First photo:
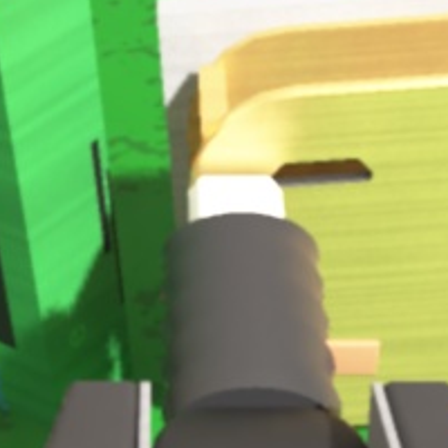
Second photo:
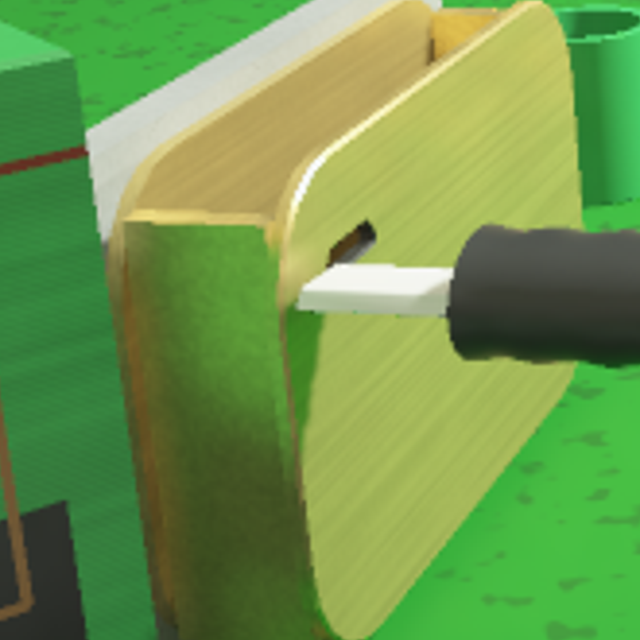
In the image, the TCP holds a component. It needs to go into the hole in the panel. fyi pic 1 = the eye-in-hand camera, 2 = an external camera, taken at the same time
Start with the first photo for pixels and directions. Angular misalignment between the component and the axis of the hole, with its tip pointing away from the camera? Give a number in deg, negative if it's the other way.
0
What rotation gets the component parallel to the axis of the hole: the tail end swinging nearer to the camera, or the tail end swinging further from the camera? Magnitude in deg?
0°
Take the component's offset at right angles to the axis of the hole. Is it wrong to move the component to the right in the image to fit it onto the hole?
No
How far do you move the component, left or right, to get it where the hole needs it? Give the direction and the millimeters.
9.8 mm right
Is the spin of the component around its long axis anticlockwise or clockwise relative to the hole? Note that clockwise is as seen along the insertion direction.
clockwise
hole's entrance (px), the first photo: (320,172)
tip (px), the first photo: (234,183)
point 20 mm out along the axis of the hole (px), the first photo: (336,271)
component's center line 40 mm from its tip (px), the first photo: (251,406)
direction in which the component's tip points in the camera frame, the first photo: [0.00, -0.66, 0.75]
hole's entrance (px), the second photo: (350,249)
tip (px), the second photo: (319,284)
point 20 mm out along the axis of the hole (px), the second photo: (556,257)
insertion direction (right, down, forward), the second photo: [-0.98, -0.03, 0.20]
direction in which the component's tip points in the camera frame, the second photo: [-0.98, -0.03, 0.20]
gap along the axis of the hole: 1.3 mm
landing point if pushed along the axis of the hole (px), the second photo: (305,284)
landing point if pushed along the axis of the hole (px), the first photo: (234,177)
